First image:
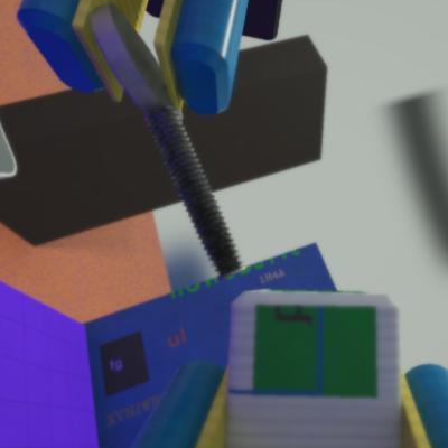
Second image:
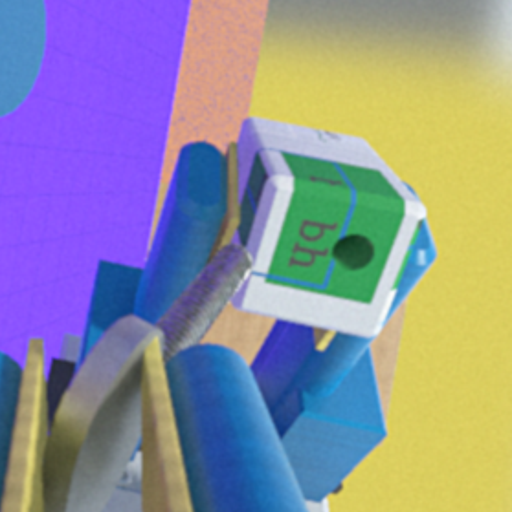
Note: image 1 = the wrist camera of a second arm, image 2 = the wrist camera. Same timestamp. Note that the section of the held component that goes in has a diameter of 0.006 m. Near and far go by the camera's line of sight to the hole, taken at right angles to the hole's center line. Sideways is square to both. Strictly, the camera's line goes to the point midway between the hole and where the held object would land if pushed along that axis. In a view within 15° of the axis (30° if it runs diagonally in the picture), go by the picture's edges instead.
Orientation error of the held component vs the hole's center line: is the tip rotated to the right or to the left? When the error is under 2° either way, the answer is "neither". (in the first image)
Right
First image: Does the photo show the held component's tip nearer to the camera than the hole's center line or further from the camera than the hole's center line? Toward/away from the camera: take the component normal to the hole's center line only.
Nearer
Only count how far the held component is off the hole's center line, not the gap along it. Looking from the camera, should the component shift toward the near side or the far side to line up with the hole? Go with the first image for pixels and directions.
Far side
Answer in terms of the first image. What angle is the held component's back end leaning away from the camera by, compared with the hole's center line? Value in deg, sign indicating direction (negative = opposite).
-4
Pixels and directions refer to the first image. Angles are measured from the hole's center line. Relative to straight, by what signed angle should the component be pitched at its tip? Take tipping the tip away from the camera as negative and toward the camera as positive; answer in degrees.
+4°
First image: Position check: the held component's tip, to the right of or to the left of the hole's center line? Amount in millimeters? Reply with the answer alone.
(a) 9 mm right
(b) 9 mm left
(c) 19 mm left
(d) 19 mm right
c
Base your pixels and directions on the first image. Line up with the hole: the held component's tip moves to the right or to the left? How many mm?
Right, 19 mm
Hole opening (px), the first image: [333, 291]
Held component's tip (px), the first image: [232, 275]
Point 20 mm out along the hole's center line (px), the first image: [333, 188]
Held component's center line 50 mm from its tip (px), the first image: [125, 34]
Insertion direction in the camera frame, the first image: [-0.02, 0.98, -0.17]
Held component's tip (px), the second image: [236, 259]
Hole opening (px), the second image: [353, 252]
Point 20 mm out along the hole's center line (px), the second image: [396, 327]
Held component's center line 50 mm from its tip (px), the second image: [59, 483]
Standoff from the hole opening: 3 mm
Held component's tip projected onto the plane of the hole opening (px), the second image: [234, 250]
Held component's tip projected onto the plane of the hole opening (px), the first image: [231, 290]
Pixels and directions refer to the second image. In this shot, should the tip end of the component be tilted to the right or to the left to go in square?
It should be tilted to the left.
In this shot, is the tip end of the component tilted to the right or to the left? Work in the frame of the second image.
It's tilted to the right.
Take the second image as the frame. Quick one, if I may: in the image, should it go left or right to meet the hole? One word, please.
right
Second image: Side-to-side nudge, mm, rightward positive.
18 mm
